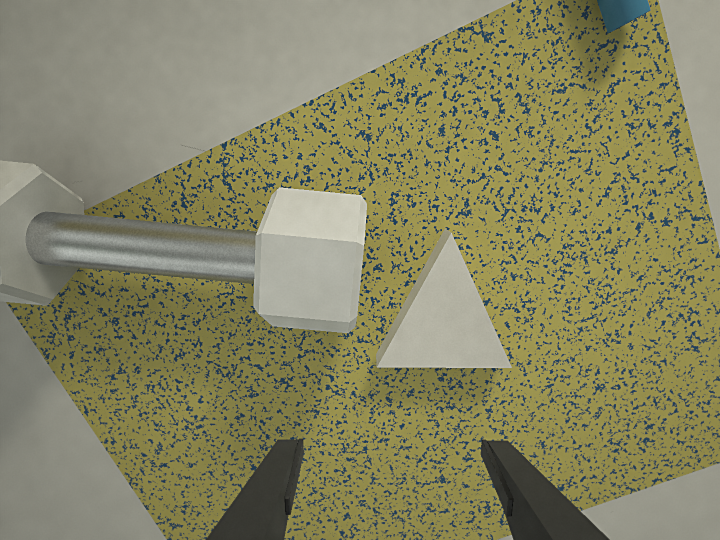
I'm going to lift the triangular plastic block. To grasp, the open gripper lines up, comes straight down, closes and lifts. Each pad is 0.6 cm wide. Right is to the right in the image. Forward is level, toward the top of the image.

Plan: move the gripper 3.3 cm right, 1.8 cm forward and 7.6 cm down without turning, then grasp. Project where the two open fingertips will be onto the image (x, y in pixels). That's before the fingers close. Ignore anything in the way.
(388, 320) and (505, 320)

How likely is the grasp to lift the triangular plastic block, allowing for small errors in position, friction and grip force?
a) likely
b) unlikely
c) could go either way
c

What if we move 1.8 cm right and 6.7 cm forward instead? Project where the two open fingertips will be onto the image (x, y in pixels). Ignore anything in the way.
(355, 254) and (555, 255)

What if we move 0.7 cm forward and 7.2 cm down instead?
(323, 341) and (441, 341)

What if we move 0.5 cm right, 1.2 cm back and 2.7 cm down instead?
(326, 427) and (472, 428)

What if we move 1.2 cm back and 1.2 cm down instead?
(309, 453) and (469, 454)

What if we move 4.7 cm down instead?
(318, 378) and (451, 378)

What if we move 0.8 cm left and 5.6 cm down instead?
(303, 369) and (430, 369)
